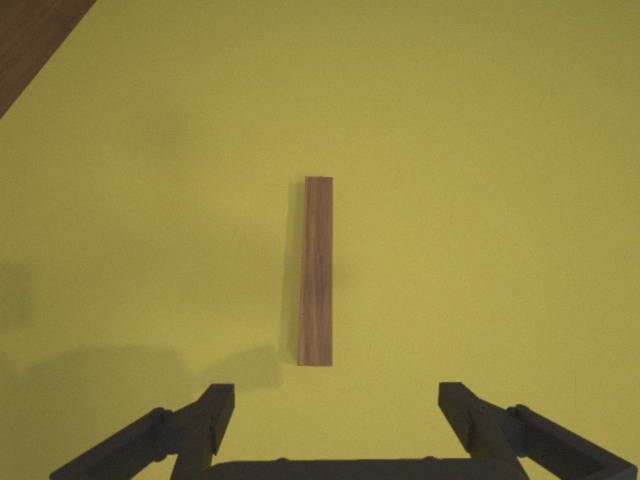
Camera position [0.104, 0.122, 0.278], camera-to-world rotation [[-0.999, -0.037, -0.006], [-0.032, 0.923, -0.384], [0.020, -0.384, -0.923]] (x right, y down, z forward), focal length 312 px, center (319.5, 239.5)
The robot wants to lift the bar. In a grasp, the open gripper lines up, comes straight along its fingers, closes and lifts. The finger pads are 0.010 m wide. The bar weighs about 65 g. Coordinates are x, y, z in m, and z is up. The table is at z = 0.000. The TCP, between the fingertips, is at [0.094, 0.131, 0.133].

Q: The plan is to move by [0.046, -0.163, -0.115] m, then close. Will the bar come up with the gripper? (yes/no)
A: no

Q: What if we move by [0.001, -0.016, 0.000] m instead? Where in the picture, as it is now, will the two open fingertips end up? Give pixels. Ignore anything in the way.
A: [237, 353] and [431, 352]

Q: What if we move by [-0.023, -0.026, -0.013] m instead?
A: [296, 334] and [469, 334]

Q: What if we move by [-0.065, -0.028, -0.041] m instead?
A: [372, 338] and [519, 338]

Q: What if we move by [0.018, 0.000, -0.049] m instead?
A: [222, 387] and [374, 386]

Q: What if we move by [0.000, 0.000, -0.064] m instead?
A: [259, 387] and [399, 386]

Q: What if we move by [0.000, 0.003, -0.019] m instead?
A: [243, 400] and [424, 398]

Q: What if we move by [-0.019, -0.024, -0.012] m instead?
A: [287, 338] and [461, 337]

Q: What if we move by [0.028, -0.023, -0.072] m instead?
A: [221, 346] and [351, 346]
